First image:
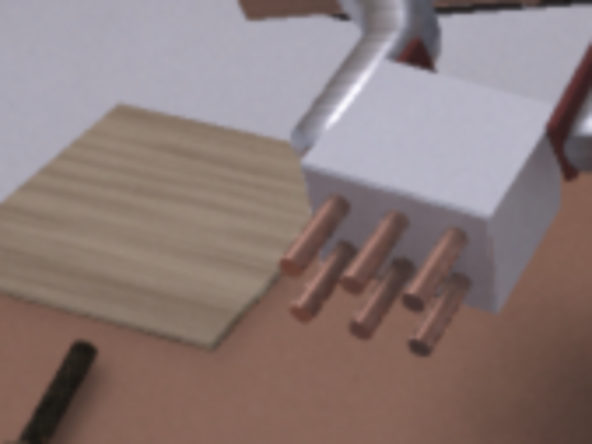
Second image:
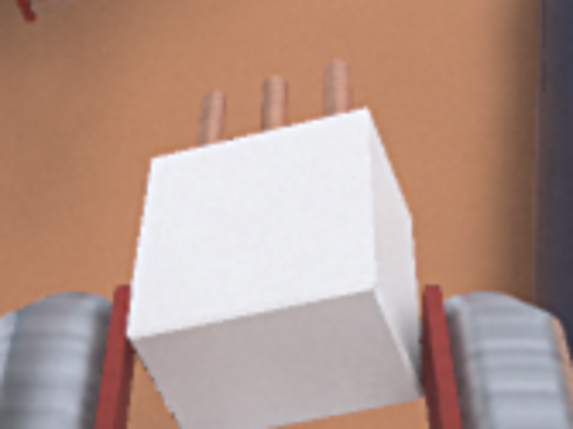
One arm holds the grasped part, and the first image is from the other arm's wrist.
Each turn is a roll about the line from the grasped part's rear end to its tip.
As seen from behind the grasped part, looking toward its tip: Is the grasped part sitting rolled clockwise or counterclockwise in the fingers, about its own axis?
Counterclockwise
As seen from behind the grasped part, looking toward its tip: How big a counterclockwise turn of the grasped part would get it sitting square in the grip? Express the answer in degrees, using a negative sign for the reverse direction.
-19
